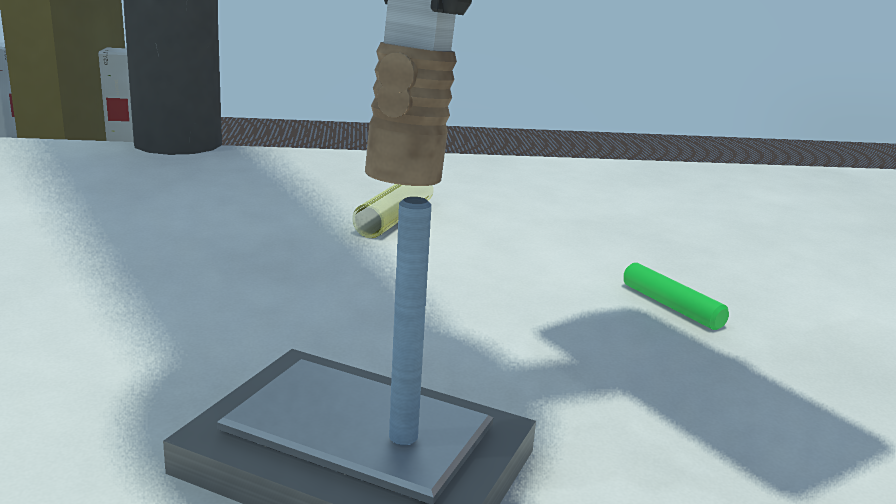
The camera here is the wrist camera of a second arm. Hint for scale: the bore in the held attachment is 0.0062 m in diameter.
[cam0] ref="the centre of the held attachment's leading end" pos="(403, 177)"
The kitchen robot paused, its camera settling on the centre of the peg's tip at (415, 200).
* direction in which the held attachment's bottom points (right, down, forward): [-0.13, 0.95, 0.29]
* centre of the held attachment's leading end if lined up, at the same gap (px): (416, 181)
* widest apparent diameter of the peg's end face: 24 px
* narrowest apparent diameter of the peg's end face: 8 px
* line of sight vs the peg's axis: 72 deg
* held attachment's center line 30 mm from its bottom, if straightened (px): (410, 4)
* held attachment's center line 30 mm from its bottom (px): (422, 4)
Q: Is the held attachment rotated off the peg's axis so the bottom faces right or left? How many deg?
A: left, 4 deg
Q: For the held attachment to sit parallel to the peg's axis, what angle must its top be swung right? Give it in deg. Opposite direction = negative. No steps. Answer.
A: -4
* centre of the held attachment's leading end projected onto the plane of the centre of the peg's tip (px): (402, 195)
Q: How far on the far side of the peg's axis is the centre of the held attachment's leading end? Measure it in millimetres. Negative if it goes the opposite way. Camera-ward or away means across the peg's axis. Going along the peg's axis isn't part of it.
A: 2.4
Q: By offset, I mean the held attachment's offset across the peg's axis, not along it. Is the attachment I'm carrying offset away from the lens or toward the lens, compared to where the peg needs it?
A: It's offset away from the lens.
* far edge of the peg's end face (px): (415, 196)
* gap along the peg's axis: 3.5 mm
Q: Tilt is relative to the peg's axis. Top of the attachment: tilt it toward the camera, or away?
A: Toward
